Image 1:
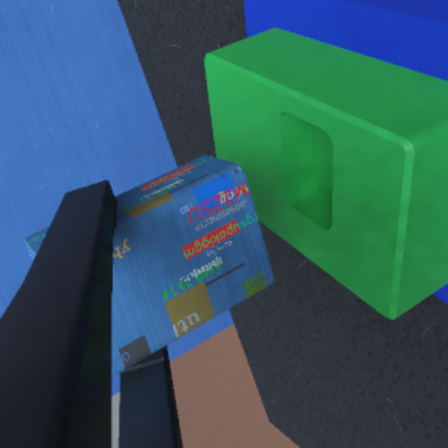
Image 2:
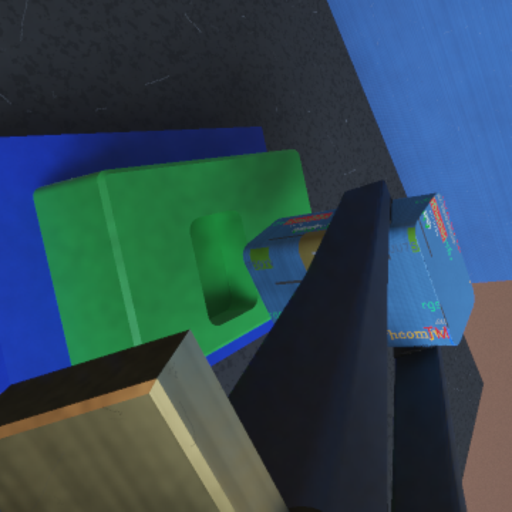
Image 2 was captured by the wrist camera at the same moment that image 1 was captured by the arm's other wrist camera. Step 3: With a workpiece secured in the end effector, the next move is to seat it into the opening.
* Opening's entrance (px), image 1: (305, 171)
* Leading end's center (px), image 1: (237, 218)
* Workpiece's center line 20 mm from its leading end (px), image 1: (186, 244)
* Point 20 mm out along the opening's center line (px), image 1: (263, 192)
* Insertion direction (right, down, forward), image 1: [0.86, -0.39, 0.33]
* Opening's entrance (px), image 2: (225, 265)
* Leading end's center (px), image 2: (286, 282)
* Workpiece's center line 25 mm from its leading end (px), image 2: (342, 277)
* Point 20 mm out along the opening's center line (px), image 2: (262, 261)
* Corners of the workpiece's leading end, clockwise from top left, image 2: (238, 250), (283, 213), (325, 308), (288, 355)
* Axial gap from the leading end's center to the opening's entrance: 40.8 mm
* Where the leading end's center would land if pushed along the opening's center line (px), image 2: (206, 290)
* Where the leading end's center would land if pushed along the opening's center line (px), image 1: (329, 170)

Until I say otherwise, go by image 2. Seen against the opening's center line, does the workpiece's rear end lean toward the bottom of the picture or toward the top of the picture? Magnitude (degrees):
0°

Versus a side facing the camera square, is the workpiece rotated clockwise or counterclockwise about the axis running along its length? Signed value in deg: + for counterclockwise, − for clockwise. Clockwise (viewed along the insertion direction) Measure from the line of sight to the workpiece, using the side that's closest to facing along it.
31

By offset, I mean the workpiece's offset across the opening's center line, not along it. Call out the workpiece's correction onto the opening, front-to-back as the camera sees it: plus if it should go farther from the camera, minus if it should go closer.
+10.5 mm

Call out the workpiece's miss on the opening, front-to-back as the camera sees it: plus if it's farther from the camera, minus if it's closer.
-10.5 mm

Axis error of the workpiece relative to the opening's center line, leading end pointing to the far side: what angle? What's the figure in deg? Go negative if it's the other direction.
0

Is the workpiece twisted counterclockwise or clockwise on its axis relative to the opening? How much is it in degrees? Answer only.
17° counterclockwise
